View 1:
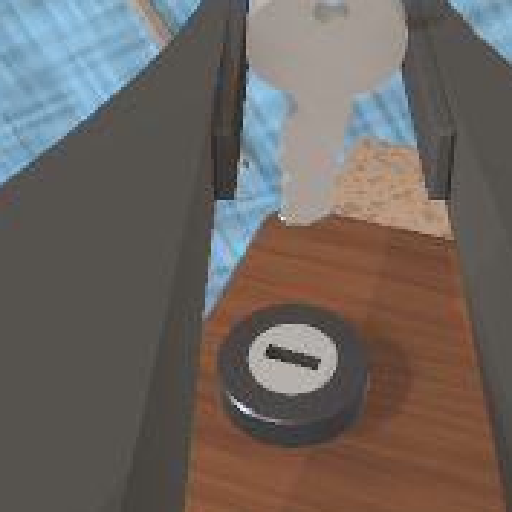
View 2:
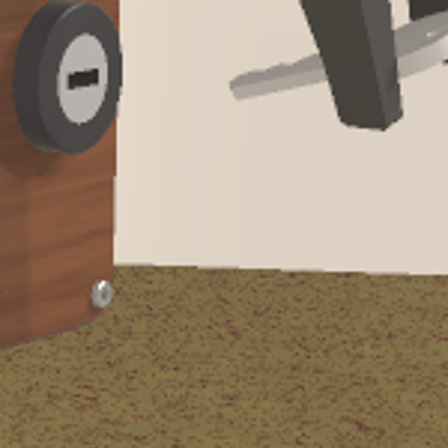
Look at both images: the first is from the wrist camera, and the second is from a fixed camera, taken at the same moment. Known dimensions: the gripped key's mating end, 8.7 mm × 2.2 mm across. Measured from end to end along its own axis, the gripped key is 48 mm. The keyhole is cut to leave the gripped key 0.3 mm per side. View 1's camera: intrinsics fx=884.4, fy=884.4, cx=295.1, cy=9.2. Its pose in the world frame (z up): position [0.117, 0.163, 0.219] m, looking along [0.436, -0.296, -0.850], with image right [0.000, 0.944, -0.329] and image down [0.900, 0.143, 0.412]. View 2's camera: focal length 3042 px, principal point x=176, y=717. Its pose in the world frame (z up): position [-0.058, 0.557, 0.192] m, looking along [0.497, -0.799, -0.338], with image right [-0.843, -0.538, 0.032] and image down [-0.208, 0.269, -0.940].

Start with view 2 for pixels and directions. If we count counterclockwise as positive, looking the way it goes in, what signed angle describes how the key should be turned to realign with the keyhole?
-19°
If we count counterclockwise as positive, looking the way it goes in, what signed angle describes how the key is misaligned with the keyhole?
19°
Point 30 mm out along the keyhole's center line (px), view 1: x=292, y=211
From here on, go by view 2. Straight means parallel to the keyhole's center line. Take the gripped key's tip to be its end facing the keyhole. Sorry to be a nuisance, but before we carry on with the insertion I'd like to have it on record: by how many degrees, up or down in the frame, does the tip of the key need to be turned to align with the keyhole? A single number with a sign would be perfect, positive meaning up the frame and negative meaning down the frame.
+14°
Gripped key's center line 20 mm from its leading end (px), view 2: x=326, y=65
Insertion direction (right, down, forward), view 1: [0.00, 0.90, 0.44]
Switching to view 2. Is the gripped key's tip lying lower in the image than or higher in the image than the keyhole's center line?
Higher
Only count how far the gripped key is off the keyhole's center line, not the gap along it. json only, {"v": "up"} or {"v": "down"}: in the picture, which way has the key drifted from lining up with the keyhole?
{"v": "up"}
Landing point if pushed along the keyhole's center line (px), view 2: x=78, y=66
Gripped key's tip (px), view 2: x=235, y=85
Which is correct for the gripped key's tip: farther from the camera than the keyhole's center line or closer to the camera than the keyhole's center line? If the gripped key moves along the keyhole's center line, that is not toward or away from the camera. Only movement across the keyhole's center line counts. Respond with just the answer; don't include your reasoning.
Closer
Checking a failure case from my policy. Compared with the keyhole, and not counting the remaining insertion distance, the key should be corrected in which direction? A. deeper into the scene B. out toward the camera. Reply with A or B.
A
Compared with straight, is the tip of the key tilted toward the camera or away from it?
The tip is tilted 13° away from the camera.
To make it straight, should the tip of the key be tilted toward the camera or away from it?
The tip should be tilted 13° toward the camera.
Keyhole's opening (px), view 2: x=82, y=79
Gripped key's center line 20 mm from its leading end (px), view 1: x=310, y=134
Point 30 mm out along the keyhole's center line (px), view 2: x=234, y=98
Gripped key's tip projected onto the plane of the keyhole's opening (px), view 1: x=297, y=370
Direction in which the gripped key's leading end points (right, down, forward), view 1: [-0.08, 0.71, 0.70]
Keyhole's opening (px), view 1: x=292, y=357
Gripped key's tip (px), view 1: x=297, y=217
